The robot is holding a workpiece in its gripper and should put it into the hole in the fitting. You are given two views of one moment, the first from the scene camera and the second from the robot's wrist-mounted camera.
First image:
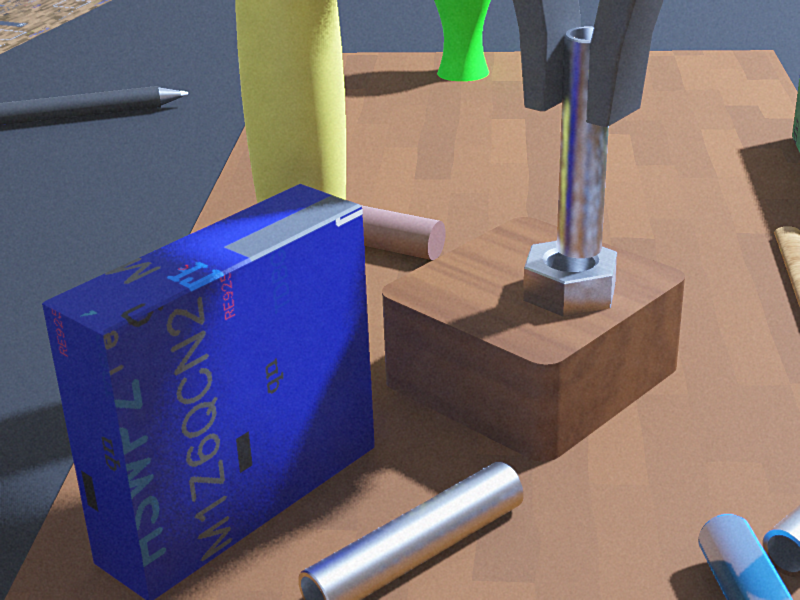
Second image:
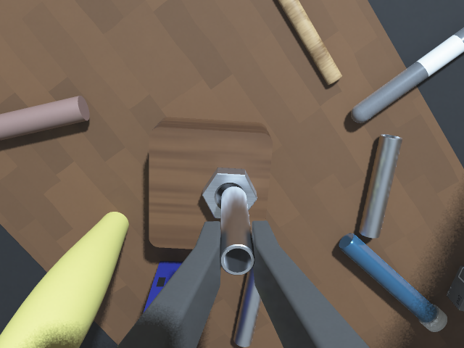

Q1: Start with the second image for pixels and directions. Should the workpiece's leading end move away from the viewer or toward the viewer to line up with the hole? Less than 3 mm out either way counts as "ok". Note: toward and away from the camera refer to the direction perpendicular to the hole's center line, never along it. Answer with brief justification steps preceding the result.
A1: The second image: tip at (233, 198), hole at (229, 197)
The first image: tip at (579, 247), hole at (570, 258)
Let g be the gap along the axis, d the offset away from the second image's camera, and s the offset to the right in the second image
s ≈ 1.8 mm
In the second image it looks 0.5 mm out along the axis: 0.35 g + 0.94 d - 0.01 s = 0.5
In the first image it looks 2.8 mm out along the axis: 0.89 g - 0.39 d - 0.24 s = 2.8
Solving: g = 3.3 mm, d = -0.7 mm
=> ok
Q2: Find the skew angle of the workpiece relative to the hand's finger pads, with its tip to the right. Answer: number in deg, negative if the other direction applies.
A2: -1
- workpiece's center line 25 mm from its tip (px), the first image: (583, 154)
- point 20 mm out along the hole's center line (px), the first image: (573, 184)
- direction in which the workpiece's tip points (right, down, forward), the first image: [0.03, 0.86, 0.50]
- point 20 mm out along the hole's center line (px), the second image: (229, 214)
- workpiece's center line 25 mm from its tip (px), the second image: (235, 221)
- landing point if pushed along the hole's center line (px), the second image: (233, 195)
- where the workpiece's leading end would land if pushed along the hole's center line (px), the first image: (578, 259)
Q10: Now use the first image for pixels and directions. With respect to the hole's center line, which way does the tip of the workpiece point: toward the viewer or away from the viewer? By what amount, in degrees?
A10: 1° away
